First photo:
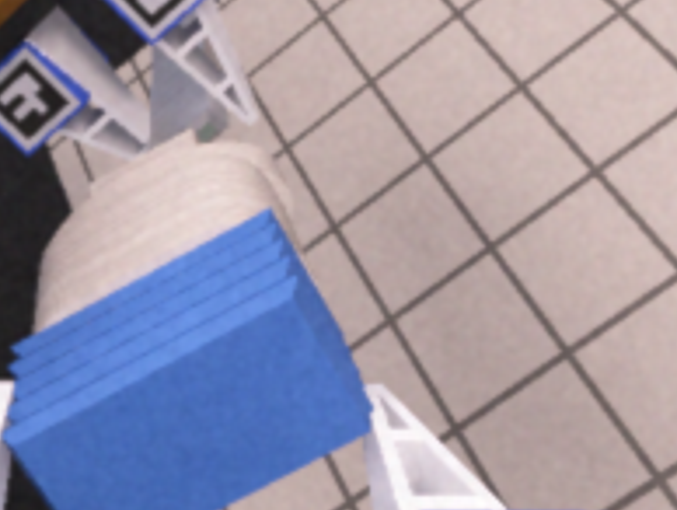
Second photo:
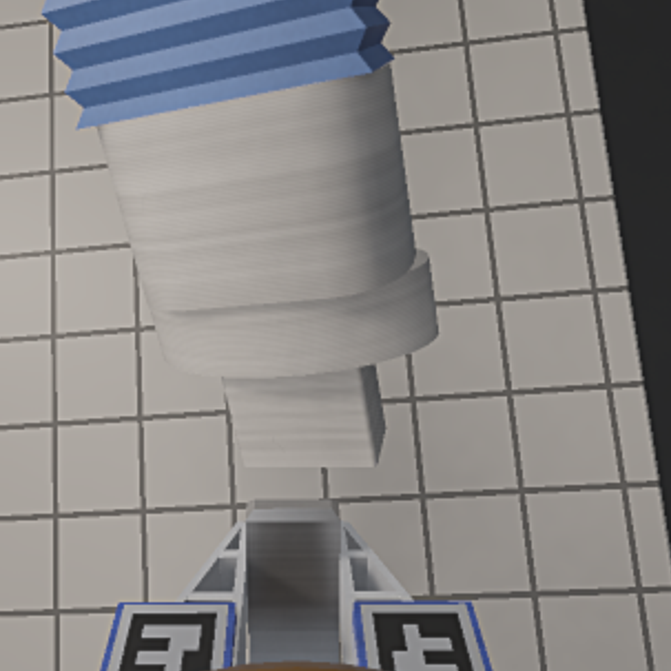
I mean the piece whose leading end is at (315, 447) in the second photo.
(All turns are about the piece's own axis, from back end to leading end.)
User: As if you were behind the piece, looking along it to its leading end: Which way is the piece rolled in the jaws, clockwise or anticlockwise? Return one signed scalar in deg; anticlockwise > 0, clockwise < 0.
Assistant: 29

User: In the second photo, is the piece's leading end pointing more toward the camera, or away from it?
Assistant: away

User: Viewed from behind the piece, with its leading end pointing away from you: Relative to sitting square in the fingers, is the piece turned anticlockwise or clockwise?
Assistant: anticlockwise

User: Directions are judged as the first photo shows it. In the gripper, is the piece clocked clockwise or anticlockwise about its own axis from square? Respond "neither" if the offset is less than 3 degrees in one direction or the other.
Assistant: anticlockwise

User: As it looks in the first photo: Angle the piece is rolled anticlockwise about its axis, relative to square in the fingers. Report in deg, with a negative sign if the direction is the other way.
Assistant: 29
